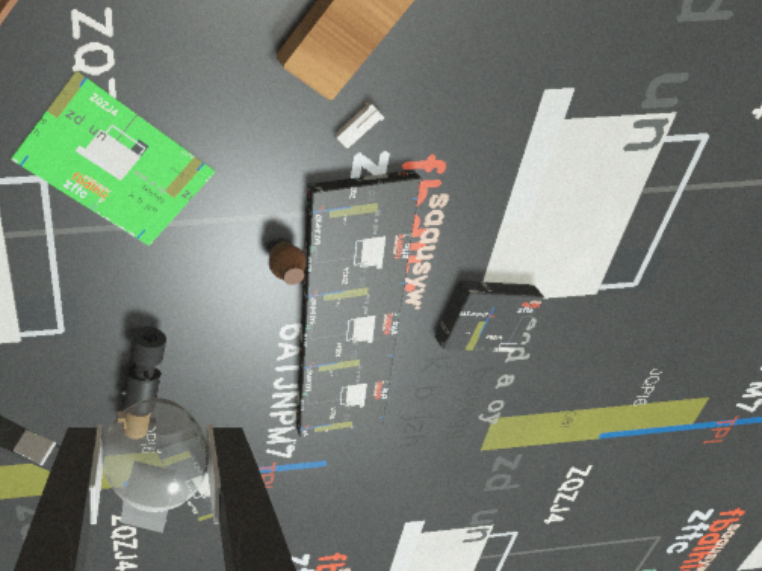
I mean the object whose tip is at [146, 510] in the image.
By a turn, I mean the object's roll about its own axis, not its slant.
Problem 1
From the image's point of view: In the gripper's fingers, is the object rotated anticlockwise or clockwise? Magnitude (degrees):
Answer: clockwise, 12°
